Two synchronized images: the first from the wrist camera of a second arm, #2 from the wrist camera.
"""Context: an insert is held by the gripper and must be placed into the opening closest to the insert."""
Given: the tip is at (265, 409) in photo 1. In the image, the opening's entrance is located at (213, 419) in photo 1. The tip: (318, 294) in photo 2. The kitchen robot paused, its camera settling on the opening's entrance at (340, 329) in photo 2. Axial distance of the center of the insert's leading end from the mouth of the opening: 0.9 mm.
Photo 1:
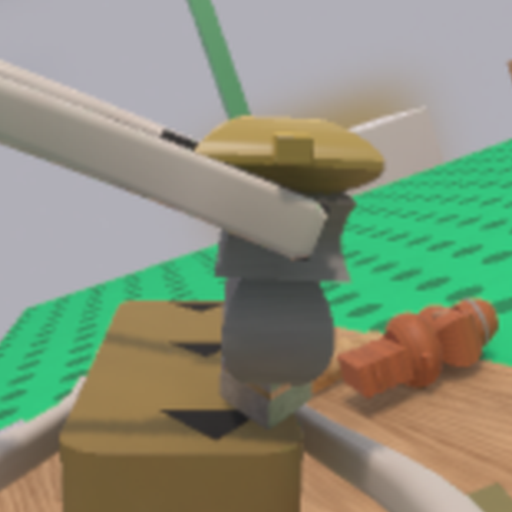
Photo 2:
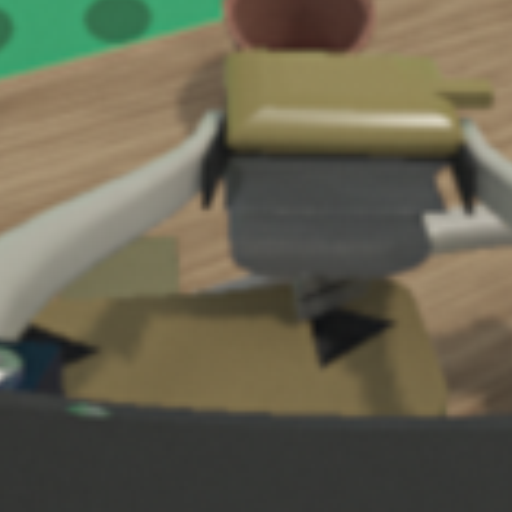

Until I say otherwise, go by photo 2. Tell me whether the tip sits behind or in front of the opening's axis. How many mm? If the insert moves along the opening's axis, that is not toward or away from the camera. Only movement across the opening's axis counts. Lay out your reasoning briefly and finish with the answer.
Photo 2: tip at (318, 294), opening at (340, 329)
Photo 1: tip at (265, 409), opening at (213, 419)
Let g be the gap along the axis, d the offset away from photo 2's camera, and s the offset to the right in photo 2
s ≈ -4.4 mm
In photo 2 it looks 7.0 mm out along the axis: 0.69 g + 0.73 d + 0.01 s = 7.0
In photo 1 it looks 1.8 mm out along the axis: 0.95 g - 0.05 d - 0.31 s = 1.8
Solving: g = 0.9 mm, d = 8.8 mm
So: behind, 8.8 mm
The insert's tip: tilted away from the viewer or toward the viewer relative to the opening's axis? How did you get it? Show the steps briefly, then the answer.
If it were straight, the insert would be seen about 45° from end-on
It's seen about 48° from end-on
Its rear end leans 48 - 45 = 3° away from the viewer, so its tip points toward the viewer
So: toward
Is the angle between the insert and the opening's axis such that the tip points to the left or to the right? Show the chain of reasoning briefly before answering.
Tip at (318, 294)
50 mm back along its center line: (342, 83)
If it were straight, that would be at (320, 90)
The difference has a component of 21.9 px to the right
At about 5.73 px/mm, that's 21.9 / 5.73 = 3.8 mm
Its rear end leans asin(3.8 / 50) = 4° that way, so its tip points to the left
So: left
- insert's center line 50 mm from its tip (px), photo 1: (283, 129)
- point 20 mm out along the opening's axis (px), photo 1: (214, 309)
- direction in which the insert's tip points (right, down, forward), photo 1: [-0.03, 0.99, 0.12]
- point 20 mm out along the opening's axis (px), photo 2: (342, 256)
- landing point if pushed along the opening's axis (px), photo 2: (318, 298)
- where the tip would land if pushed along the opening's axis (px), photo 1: (265, 414)
